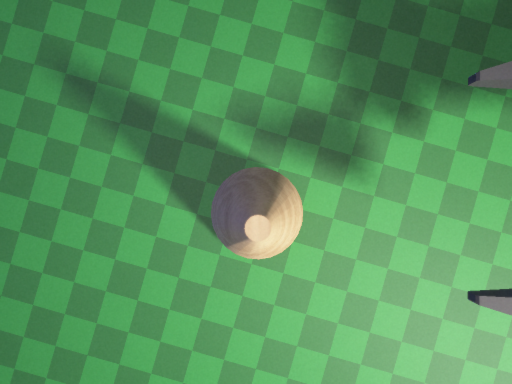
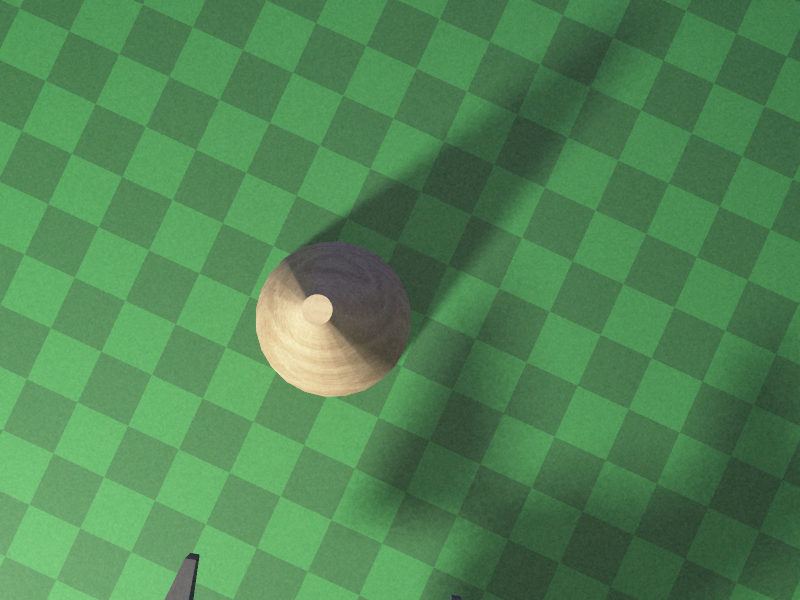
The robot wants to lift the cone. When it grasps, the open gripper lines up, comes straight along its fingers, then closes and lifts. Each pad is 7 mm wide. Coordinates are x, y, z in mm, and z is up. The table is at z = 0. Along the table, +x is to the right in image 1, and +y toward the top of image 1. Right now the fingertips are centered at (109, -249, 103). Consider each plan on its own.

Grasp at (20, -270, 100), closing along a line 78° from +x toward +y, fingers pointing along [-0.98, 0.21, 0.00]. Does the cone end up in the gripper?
No.

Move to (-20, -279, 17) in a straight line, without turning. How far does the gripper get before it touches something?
About 146 mm
